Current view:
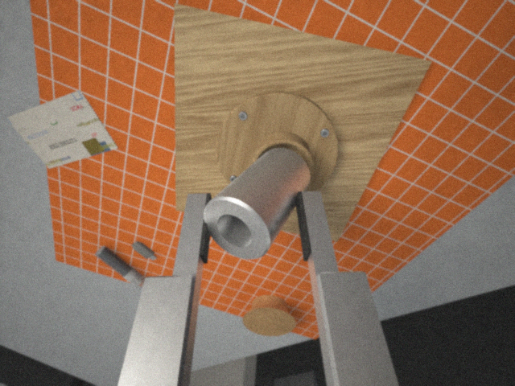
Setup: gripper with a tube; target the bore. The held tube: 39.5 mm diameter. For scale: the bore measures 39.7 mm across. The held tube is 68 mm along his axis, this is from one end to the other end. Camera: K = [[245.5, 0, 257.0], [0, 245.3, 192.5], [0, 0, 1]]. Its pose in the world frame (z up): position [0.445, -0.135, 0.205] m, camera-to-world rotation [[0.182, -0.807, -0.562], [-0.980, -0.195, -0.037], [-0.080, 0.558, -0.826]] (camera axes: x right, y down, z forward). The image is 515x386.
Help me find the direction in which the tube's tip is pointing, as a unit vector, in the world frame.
[0.05, -0.37, -0.93]
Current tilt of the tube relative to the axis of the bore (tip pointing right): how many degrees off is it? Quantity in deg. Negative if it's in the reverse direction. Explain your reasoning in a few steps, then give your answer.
Tip at [283, 173]
50 mm back along its center line: [250, 211]
If it were straight, that would be at [283, 218]
The difference has a component of 33.1 px left
At about 1.78 px/mm, that's 33.1 / 1.78 = 18.6 mm
Its back end leans asin(18.6 / 50) = 22° that way, so its tip points right
Final answer: 22
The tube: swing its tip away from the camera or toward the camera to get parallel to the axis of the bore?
Toward
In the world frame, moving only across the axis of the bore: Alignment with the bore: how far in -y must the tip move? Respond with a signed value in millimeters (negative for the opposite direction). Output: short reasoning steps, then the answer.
Move right ≈ -0.3 mm, along [0.25, -0.97, 0.00]
Move away from the camera ≈ 5.4 mm, along [-0.97, -0.25, 0.00]
y: -0.3 × -0.97 + 5.4 × -0.25 = -1.1 mm
Final answer: 1.1
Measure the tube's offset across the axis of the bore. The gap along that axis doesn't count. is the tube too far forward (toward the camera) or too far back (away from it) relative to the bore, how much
too far forward, 5.4 mm
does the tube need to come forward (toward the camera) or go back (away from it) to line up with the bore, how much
back, 5.4 mm
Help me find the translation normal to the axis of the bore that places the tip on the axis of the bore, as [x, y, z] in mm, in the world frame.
[-5.3, -1.0, 0.0]
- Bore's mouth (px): [282, 169]
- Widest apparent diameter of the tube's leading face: 55 px
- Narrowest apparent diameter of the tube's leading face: 46 px
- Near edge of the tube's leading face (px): [283, 148]
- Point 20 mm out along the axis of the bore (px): [282, 182]
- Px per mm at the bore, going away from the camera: 1.1
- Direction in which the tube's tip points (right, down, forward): [0.45, -0.49, 0.75]
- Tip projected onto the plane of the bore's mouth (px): [283, 163]
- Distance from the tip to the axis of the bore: 5.4 mm
